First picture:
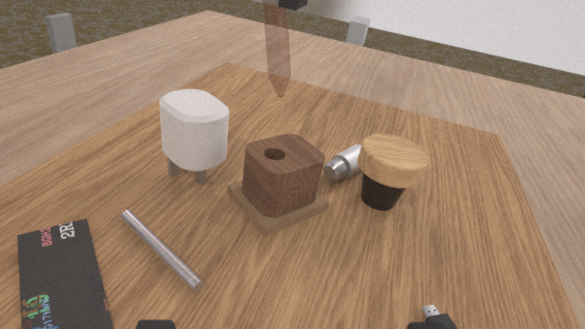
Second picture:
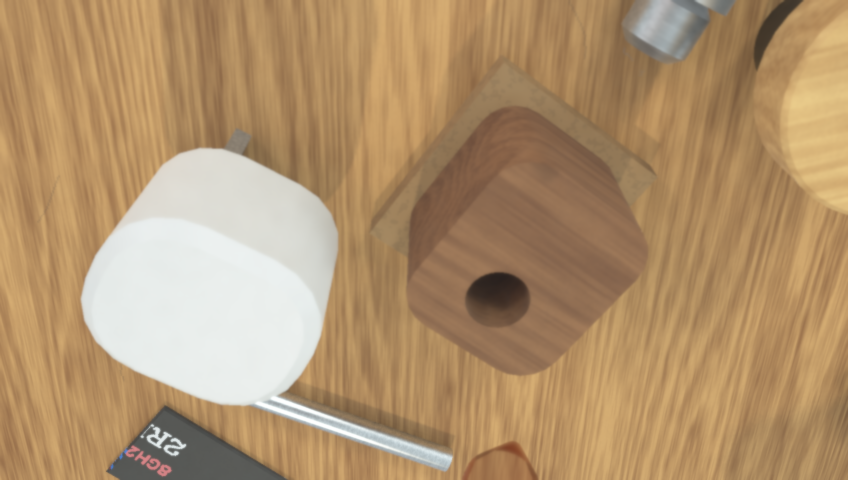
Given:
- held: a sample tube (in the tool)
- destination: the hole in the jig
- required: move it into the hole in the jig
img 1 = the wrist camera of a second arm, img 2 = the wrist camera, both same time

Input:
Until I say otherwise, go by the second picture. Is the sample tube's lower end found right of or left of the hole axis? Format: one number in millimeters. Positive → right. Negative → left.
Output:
-0.9
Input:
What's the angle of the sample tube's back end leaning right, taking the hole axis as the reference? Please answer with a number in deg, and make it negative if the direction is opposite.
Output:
-14
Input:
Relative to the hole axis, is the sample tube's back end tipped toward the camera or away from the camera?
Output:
Toward
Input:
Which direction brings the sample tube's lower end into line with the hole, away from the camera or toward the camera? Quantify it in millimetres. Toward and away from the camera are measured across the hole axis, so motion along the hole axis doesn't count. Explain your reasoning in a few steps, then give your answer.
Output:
The second picture: tip at [513, 449], hole at [497, 300]
The first picture: tip at [280, 96], hole at [274, 153]
Let g be the gap along the axis, d the offset away from the second picture's camera, and s the offset to the right in the second picture
s ≈ -0.9 mm
In the second picture it looks 24.9 mm out along the axis: 0.53 g + 0.85 d = 24.9
In the first picture it looks 31.5 mm out along the axis: 0.85 g - 0.53 d - 0.05 s = 31.5
Solving: g = 39.8 mm, d = 4.5 mm
Answer: 4.5 mm toward
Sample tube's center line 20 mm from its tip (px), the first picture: [278, 57]
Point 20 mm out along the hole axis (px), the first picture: [278, 125]
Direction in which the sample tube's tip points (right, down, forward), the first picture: [0.05, 0.94, 0.33]
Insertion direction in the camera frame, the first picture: [-0.15, 0.82, 0.55]
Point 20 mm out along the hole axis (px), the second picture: [505, 357]
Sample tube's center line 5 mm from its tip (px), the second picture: [508, 465]
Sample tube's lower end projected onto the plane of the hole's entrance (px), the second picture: [495, 318]
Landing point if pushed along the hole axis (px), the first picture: [271, 157]
